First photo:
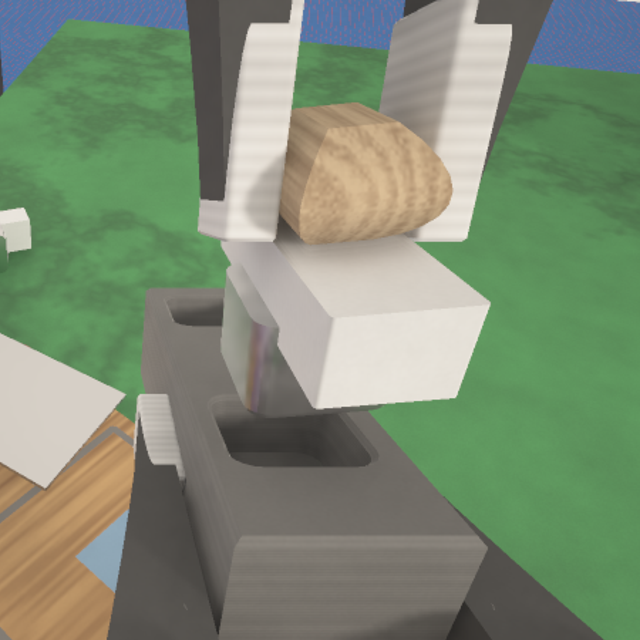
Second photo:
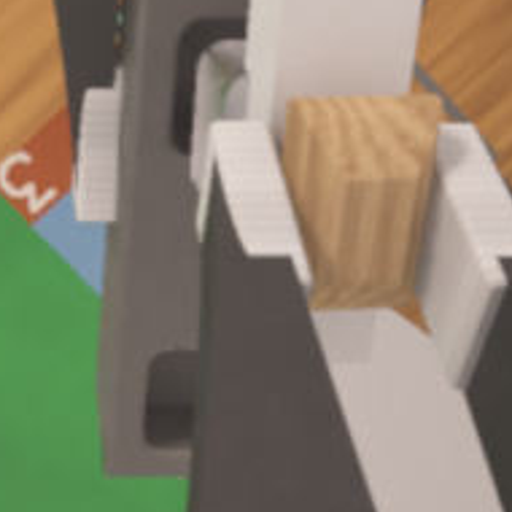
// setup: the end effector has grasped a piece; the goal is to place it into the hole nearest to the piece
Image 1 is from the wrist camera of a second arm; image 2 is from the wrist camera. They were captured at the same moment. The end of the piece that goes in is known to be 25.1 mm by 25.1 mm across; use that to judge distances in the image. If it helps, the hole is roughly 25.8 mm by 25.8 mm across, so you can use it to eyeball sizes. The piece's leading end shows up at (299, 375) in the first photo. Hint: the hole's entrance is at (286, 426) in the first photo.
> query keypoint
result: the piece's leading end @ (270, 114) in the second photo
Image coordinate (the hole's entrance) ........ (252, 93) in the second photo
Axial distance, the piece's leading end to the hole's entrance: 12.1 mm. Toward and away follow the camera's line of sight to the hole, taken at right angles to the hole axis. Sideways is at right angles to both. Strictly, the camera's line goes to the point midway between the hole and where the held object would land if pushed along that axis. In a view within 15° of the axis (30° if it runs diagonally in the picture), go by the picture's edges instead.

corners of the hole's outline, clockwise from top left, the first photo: (207, 396), (328, 396), (381, 463), (236, 463)
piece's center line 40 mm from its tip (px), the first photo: (339, 138)
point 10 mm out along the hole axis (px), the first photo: (296, 380)
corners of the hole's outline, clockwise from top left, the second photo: (182, 20), (341, 22), (317, 162), (168, 160)
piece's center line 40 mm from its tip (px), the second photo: (364, 221)
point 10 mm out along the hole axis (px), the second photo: (263, 120)
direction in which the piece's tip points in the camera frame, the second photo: [-0.10, -0.39, 0.91]
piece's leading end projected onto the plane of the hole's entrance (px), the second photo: (256, 81)
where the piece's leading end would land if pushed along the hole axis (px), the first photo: (287, 432)

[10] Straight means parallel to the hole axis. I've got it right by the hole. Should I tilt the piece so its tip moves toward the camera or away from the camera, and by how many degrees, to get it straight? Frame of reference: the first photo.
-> Tip toward the camera, 9°

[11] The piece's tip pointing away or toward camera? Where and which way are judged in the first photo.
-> away

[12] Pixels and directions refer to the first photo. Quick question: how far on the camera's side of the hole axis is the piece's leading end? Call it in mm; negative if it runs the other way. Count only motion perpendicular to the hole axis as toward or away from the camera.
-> 2.2

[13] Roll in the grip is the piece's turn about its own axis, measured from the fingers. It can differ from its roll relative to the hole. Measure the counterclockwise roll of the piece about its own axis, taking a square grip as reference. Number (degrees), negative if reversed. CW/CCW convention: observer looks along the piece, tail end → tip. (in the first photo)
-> 0

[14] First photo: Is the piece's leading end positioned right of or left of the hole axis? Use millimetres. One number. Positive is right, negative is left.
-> 0.4

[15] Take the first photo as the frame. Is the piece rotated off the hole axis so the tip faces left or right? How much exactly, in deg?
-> right, 2°

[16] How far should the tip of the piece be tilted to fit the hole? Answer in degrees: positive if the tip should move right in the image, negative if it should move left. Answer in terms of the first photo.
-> -2°

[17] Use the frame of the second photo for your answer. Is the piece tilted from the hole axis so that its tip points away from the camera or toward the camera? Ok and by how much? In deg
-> away, 4°

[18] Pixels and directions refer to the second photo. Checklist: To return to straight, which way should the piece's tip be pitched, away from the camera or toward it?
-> The tip should be pitched 4° toward the camera.
